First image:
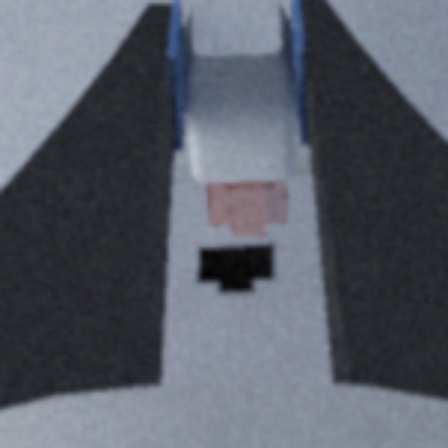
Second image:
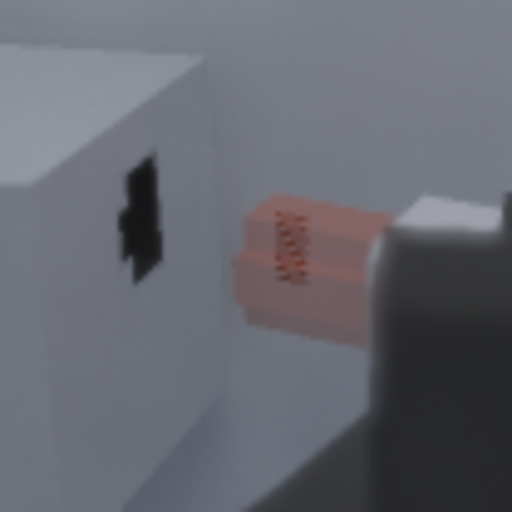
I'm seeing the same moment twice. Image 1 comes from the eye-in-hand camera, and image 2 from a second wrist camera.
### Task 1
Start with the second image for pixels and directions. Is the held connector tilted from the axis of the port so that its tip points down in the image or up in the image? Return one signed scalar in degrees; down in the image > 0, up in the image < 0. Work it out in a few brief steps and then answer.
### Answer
Tip at (257, 257)
10 mm back along its center line: (348, 275)
If it were straight, that would be at (352, 265)
The difference has a component of 10.4 px down in the image
At about 10.2 px/mm, that's 10.4 / 10.2 = 1.0 mm
Its back end leans asin(1.0 / 10) = 6° that way, so its tip points up in the image
Final answer: -6

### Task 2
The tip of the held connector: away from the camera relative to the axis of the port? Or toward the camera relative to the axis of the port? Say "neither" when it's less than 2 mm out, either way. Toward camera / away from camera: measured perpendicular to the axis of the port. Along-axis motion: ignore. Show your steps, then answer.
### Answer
The second image: tip at (257, 257), port at (144, 218)
The first image: tip at (248, 207), port at (236, 263)
Let g be the gap along the axis, d the offset away from the second image's camera, and s the offset downward in the second image
s ≈ 2.9 mm
In the second image it looks 11.5 mm out along the axis: 0.91 g + 0.42 d = 11.5
In the first image it looks 3.2 mm across the axis (right is positive): 0.54 d + 0.84 s = 3.2
Solving: g = 12.0 mm, d = 1.4 mm
Final answer: neither

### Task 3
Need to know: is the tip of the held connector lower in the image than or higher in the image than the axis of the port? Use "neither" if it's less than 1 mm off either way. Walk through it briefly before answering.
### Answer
Tip at (257, 257), port at (144, 218)
Gap along the axis ≈ 12.0 mm
Pushed straight in, it lands at (147, 248)
Its miss has a component of 28.9 px down in the image
Scale that way ≈ 9.92 px/mm
Offset = 28.9 / 9.92 = 2.9 mm
Final answer: lower
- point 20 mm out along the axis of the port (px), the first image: (220, 172)
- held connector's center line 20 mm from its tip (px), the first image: (242, 119)
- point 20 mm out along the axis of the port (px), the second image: (330, 234)
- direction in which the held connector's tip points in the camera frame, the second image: [-0.94, -0.14, 0.31]
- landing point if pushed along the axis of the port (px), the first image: (257, 261)
